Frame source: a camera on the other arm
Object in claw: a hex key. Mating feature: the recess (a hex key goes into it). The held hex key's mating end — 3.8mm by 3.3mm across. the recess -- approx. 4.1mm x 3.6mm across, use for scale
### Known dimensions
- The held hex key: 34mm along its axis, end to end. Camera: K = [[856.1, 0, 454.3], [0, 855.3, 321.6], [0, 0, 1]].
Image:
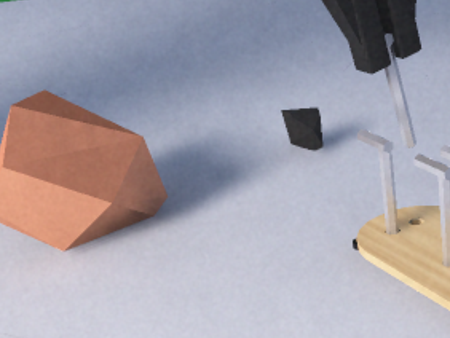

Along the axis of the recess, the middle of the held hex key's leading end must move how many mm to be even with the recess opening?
24.7 mm
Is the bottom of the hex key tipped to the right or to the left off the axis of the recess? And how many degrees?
9 degrees right
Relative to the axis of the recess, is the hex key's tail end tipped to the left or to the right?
left
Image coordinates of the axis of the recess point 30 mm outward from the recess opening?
(409, 128)
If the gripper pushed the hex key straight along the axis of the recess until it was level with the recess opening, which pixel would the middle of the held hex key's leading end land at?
(416, 221)
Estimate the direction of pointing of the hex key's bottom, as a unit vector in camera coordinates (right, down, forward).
[0.19, 0.77, 0.60]
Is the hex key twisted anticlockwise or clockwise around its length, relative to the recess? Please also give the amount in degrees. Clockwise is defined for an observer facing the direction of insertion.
Hard to tell from this view: somewhere between 14 degrees clockwise and 43 degrees anticlockwise. I'd look again from closer, or from another side.
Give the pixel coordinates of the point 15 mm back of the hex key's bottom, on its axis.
(398, 97)
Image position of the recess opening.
(416, 221)
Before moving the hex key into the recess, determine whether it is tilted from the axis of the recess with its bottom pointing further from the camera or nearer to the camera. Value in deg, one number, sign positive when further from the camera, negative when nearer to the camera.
+4
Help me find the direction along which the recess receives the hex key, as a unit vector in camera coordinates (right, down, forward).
[0.04, 0.84, 0.55]
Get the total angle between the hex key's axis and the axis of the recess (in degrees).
10
